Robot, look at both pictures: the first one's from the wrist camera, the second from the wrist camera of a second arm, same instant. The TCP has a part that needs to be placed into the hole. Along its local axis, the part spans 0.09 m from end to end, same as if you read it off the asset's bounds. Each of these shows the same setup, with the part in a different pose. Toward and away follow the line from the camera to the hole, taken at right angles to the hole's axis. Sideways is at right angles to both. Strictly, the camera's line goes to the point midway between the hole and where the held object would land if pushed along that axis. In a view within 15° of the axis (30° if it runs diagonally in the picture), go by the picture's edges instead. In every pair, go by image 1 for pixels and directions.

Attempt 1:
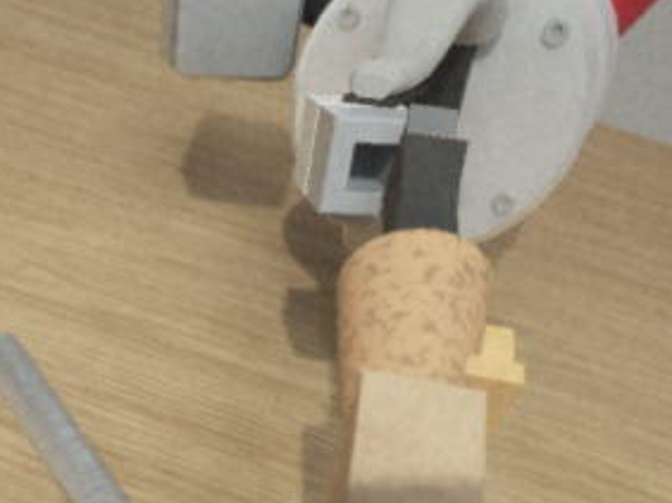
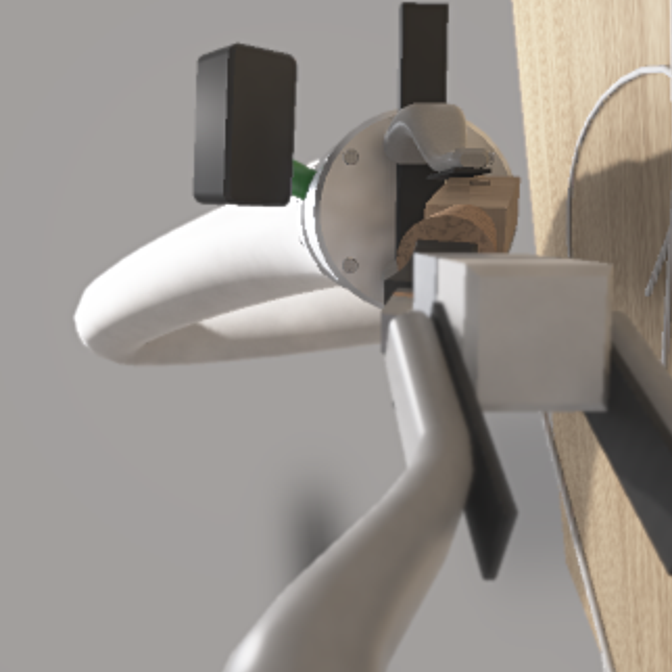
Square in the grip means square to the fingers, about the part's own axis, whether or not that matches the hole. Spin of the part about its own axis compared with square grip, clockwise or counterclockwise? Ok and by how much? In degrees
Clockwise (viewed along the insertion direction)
Counterclockwise, 3°
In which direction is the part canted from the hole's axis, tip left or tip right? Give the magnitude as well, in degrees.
Right, 15°
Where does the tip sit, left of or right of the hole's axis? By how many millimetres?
Right, 4.9 mm
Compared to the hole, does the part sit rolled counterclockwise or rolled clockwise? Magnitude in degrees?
0°
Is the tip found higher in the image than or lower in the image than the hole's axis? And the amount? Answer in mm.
Higher, 7.2 mm
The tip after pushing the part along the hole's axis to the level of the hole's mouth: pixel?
(414, 119)
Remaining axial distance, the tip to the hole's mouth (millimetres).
6.0 mm

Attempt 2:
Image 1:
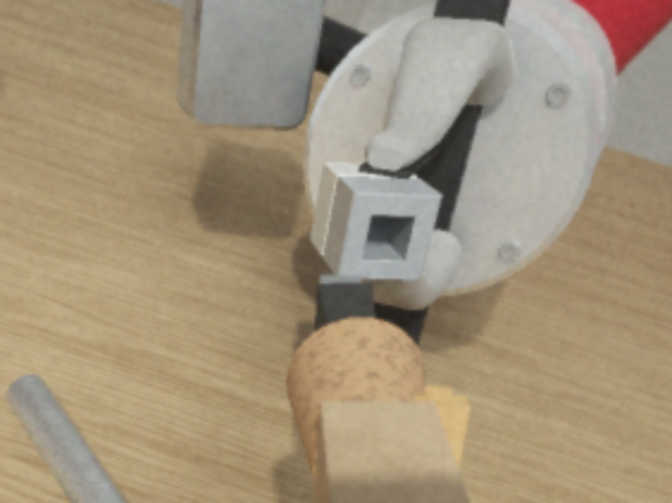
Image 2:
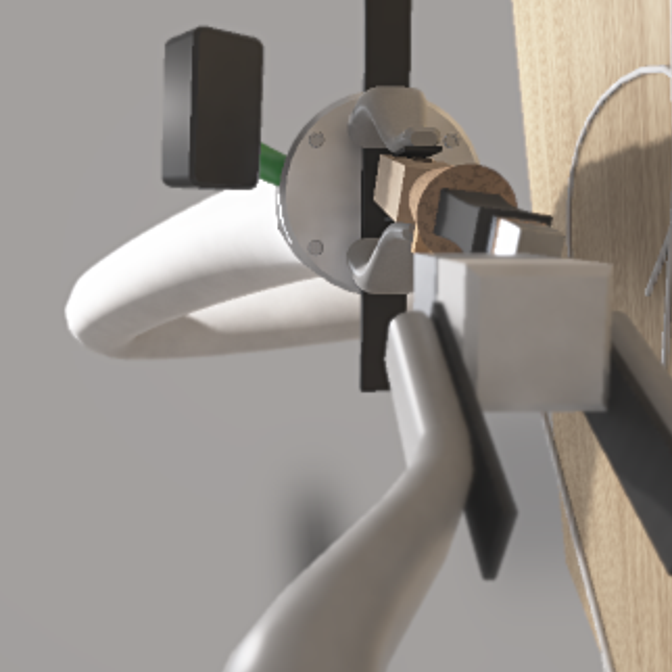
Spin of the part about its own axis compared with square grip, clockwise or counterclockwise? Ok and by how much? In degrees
Counterclockwise, 7°
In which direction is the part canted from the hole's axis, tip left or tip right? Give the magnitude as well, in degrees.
Right, 10°
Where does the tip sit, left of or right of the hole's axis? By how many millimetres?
Left, 7.3 mm
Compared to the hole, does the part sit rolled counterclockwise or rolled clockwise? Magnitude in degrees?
Counterclockwise, 6°
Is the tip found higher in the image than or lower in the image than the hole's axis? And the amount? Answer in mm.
Lower, 9.0 mm
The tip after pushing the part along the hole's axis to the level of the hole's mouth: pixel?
(337, 291)
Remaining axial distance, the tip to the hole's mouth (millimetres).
0.7 mm

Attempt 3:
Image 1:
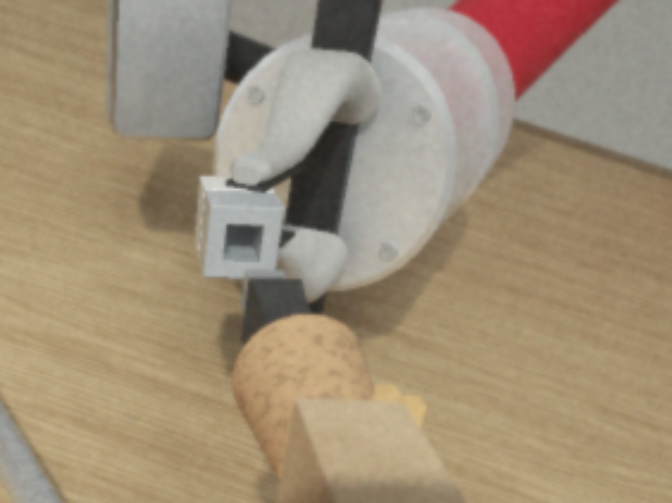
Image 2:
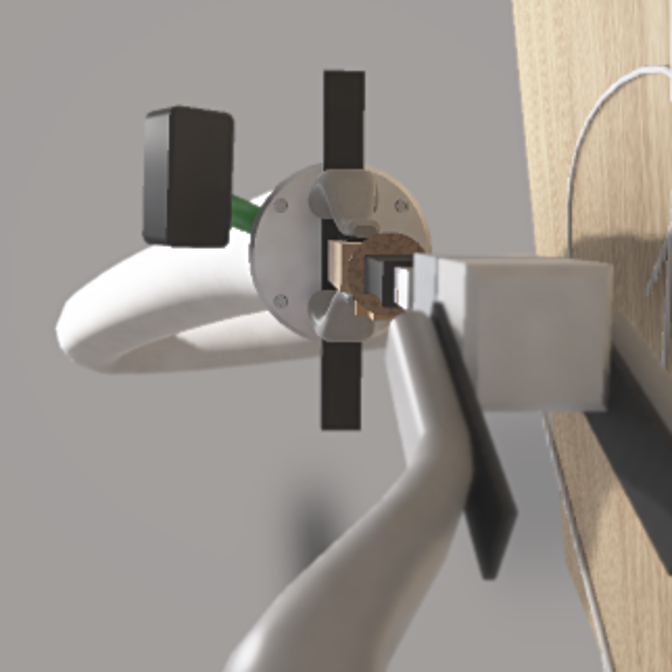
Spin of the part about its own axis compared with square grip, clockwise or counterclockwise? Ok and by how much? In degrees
0°
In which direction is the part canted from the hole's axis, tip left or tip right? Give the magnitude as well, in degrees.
0°
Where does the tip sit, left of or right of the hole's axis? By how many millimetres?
0.0 mm
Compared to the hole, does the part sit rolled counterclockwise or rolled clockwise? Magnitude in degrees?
0°
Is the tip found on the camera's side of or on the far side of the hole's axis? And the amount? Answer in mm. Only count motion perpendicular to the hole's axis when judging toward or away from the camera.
0.0 mm
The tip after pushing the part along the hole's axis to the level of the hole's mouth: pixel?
(243, 244)
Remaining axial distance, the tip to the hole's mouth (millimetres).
23.5 mm
